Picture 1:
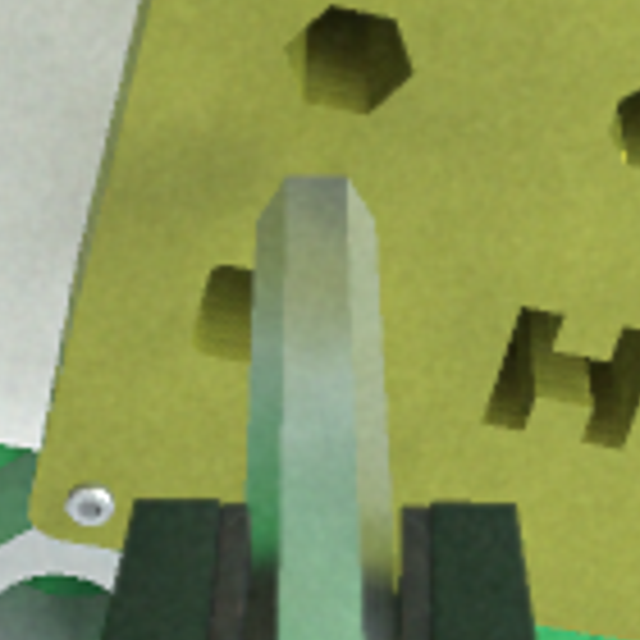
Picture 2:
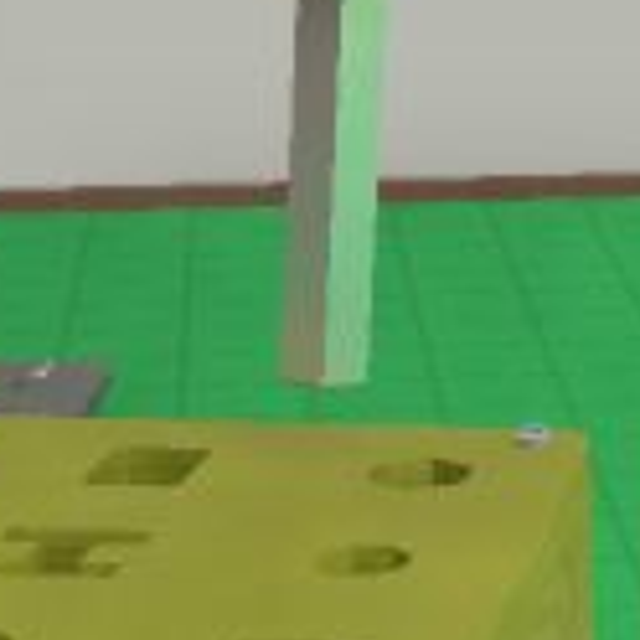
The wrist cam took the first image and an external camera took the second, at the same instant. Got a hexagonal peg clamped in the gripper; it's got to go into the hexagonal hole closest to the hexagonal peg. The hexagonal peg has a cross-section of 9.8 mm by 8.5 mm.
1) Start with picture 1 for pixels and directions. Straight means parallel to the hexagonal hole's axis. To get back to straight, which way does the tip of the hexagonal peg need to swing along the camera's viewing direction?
Toward the camera
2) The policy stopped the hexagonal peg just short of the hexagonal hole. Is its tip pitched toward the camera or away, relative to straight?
Its tip is pitched away from the camera.
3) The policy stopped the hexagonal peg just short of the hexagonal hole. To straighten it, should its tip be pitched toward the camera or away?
Its tip should be pitched toward the camera.
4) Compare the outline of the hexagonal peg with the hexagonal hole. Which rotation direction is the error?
Counterclockwise
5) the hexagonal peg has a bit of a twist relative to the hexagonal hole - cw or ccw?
ccw
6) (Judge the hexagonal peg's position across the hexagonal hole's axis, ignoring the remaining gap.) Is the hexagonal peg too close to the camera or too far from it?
Too far
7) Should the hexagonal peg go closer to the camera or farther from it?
Closer
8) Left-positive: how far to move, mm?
-2 mm
